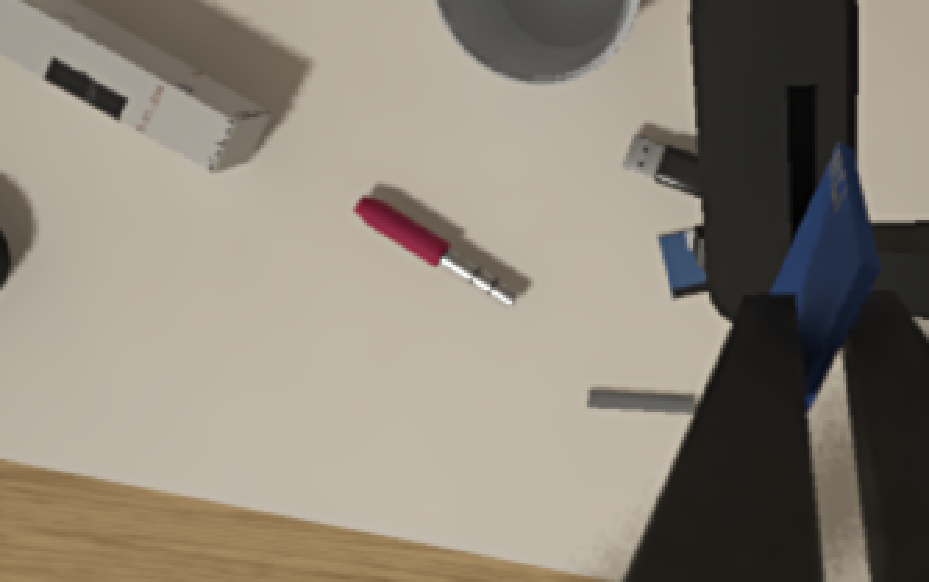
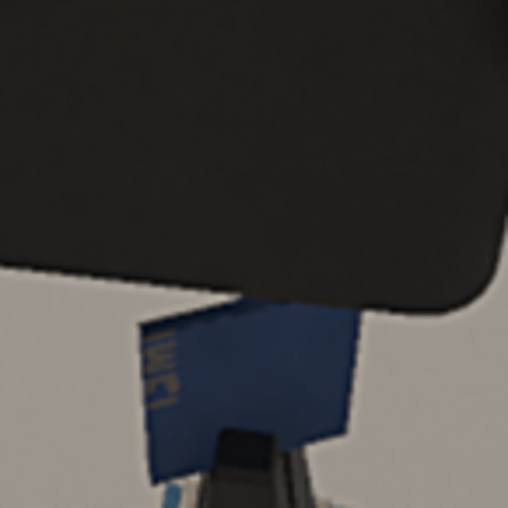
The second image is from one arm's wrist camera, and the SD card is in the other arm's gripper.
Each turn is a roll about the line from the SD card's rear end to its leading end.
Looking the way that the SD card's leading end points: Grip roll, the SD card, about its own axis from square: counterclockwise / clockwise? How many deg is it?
clockwise, 23 degrees

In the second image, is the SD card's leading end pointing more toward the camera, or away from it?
toward
